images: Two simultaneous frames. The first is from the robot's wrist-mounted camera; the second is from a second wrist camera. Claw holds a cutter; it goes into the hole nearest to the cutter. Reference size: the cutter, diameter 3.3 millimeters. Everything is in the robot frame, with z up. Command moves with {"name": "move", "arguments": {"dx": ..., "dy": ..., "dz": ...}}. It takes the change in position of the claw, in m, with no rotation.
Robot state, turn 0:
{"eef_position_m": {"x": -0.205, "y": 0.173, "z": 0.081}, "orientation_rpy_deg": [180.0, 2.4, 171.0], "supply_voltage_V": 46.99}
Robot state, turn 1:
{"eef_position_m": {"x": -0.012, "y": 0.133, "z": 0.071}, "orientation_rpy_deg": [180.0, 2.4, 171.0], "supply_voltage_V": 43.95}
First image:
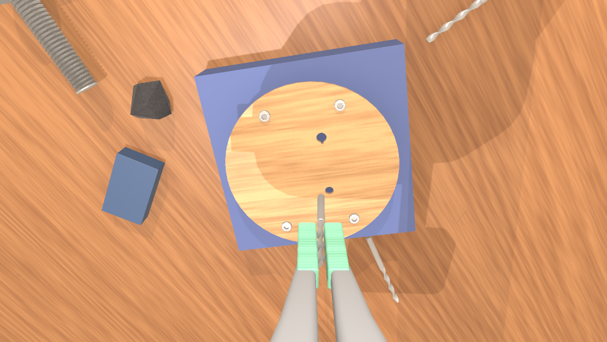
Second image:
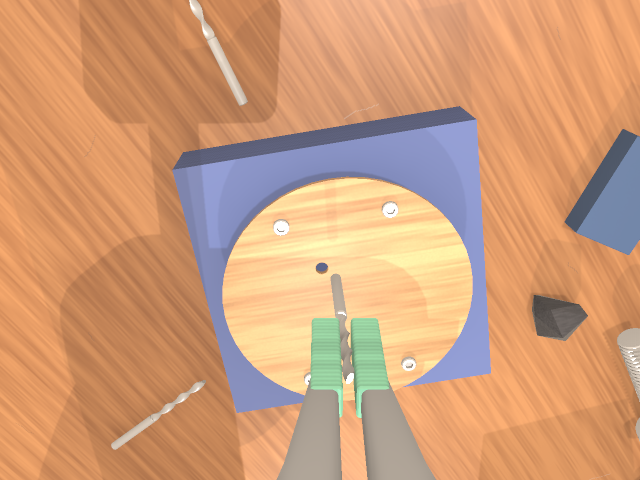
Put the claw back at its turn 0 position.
{"name": "move", "arguments": {"dx": -0.193, "dy": 0.040, "dz": 0.010}}
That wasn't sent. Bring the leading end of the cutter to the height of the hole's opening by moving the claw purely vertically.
{"name": "move", "arguments": {"dx": 0.000, "dy": 0.000, "dz": -0.007}}
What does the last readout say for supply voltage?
43.95 V
